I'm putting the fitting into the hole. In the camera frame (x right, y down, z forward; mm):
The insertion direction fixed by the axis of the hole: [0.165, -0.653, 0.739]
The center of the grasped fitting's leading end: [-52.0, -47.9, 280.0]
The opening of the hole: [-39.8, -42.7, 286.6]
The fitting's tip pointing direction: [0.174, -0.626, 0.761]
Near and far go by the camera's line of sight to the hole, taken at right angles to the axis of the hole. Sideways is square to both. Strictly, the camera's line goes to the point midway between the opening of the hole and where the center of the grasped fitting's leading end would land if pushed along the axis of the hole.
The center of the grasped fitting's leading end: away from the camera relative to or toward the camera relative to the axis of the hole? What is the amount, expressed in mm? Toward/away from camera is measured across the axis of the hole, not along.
1.5 mm toward
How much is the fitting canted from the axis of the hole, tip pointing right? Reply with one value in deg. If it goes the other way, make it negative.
1
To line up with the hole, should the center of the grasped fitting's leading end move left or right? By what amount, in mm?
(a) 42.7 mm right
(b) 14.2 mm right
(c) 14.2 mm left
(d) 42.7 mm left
b
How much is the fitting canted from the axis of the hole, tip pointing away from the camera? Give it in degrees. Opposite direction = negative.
1
